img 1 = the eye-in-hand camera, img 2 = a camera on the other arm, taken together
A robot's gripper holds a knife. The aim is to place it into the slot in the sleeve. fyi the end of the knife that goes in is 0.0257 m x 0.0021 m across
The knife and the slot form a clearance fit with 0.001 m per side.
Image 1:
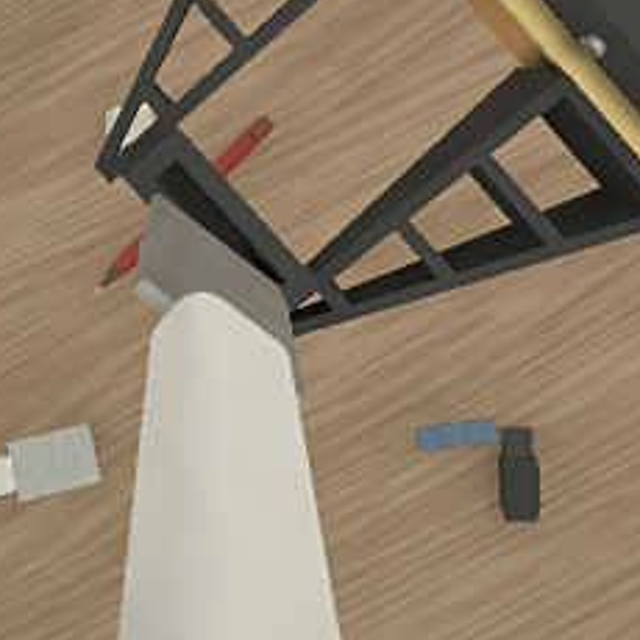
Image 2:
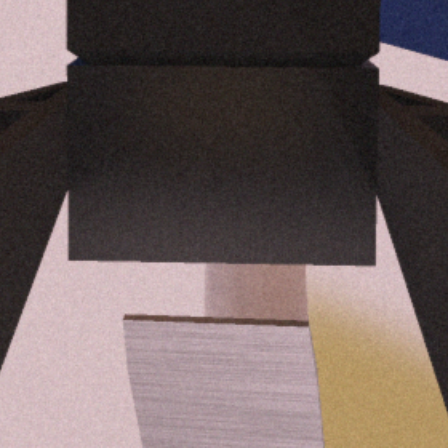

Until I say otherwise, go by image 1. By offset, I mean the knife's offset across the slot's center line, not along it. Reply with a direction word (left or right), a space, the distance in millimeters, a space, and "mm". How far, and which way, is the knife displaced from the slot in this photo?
left 2 mm

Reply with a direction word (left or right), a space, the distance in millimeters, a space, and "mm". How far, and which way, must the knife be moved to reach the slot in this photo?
right 2 mm

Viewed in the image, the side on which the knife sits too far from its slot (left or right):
Left

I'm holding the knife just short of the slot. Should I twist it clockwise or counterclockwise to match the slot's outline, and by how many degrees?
Clockwise, 9 degrees.

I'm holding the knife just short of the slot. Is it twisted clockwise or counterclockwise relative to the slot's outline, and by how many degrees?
Counterclockwise, 9 degrees.

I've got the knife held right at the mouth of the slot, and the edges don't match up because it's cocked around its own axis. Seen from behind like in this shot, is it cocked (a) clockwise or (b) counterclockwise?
b

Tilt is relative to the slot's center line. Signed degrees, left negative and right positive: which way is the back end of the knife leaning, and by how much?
-5°

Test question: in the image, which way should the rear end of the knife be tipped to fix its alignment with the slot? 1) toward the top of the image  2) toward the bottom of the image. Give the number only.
1

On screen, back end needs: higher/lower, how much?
Higher, 14°

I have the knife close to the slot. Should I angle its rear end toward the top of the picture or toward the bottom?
Top
